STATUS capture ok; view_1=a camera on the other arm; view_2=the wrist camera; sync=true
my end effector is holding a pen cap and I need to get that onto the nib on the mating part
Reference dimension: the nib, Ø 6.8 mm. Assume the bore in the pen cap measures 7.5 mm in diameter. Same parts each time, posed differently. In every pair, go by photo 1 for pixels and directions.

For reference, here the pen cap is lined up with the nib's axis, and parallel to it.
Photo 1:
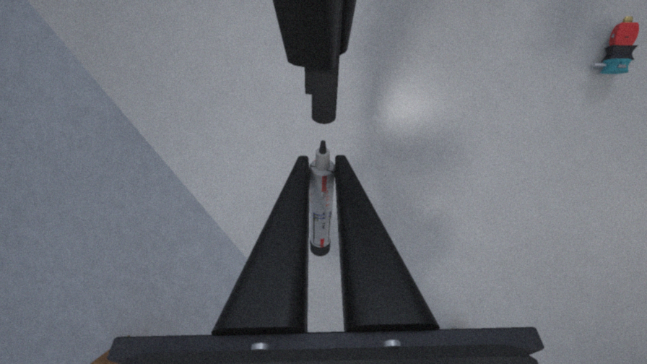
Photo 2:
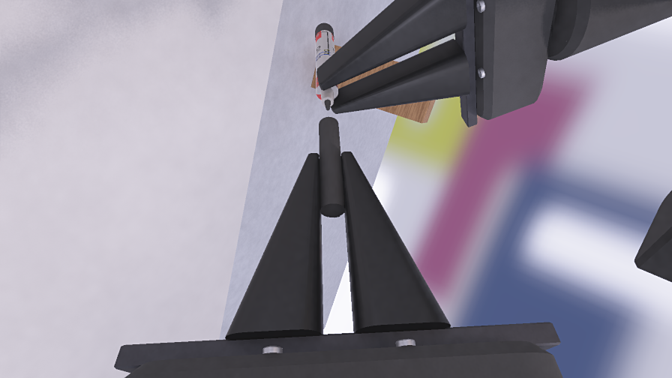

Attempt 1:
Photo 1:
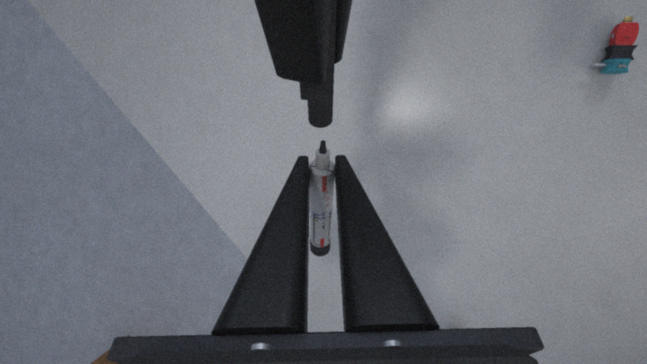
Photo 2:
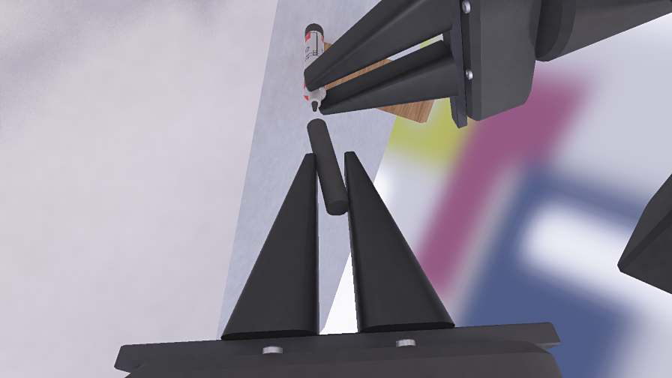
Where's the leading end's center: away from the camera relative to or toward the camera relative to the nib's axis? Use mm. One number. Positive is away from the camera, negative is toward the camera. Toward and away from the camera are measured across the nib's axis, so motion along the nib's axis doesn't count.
0
